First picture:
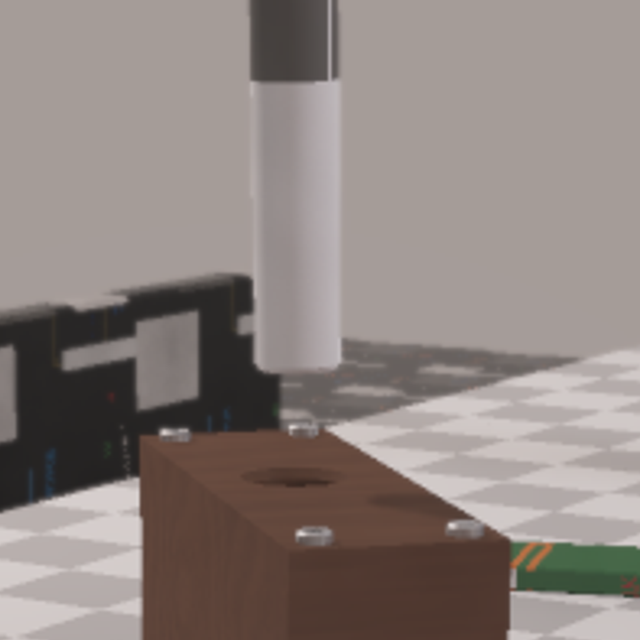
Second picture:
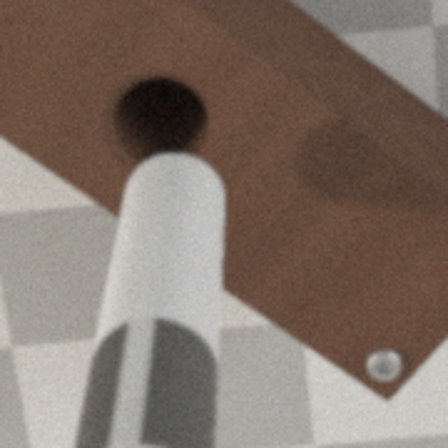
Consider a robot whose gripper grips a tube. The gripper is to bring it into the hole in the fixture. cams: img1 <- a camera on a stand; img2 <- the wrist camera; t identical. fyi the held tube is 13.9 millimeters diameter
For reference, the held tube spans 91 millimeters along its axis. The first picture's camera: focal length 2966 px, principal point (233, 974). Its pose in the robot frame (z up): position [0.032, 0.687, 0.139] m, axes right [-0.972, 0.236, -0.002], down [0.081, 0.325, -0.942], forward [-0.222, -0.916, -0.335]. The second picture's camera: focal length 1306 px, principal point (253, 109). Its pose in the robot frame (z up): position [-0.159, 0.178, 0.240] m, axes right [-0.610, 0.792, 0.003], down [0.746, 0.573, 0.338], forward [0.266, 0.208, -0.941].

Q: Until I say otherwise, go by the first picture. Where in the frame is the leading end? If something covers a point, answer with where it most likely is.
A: (297, 368)
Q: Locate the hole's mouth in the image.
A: (295, 476)
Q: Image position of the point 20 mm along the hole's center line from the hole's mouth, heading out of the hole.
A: (295, 355)
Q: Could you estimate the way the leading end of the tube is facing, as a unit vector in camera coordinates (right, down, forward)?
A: [0.02, 0.93, 0.36]
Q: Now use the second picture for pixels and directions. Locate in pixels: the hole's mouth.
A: (160, 126)
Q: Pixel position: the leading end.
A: (175, 196)
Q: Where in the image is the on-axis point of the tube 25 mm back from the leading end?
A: (164, 282)
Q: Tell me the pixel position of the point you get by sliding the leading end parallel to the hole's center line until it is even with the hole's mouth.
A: (181, 147)
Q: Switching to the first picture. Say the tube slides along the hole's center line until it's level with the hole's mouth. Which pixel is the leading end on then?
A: (297, 481)
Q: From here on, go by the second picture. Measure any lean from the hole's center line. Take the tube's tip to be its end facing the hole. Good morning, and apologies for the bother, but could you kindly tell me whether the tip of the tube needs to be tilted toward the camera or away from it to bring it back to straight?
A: Away
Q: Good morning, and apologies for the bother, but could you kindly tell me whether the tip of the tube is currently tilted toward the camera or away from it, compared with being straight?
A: Toward
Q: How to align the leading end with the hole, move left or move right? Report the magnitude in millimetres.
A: 3.7 mm left
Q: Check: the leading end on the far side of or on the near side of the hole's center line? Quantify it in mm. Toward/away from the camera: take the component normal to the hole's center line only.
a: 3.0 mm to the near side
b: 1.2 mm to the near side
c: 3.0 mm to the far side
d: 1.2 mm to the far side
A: c
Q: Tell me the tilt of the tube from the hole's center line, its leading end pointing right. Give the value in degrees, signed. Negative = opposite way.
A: -0.4
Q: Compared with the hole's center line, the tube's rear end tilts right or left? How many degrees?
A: 0.4 deg right
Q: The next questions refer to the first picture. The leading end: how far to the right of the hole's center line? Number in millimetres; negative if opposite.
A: 0.4
